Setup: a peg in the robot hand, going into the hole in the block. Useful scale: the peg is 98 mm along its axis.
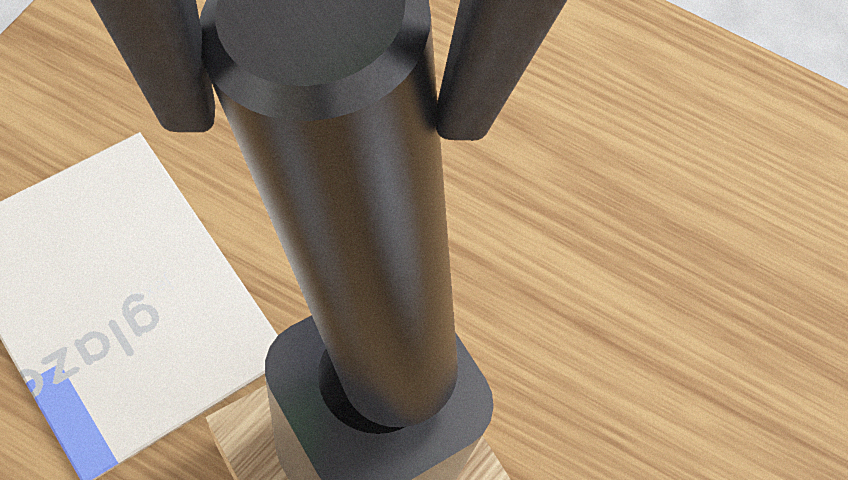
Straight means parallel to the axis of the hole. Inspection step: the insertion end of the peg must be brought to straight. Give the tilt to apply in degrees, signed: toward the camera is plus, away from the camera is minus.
2°
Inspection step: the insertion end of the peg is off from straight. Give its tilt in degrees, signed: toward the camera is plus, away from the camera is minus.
-2°
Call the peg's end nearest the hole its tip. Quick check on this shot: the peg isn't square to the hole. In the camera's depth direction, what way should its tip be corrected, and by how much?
Toward the camera, 2°
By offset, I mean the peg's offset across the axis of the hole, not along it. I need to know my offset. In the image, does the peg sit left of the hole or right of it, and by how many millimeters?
Right of it, 3.9 mm
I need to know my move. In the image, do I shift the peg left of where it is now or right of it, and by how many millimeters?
Left of it, 3.9 mm
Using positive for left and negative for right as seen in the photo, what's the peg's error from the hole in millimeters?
-3.9 mm
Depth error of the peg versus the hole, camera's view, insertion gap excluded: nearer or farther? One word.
nearer
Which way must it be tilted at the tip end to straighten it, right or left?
left
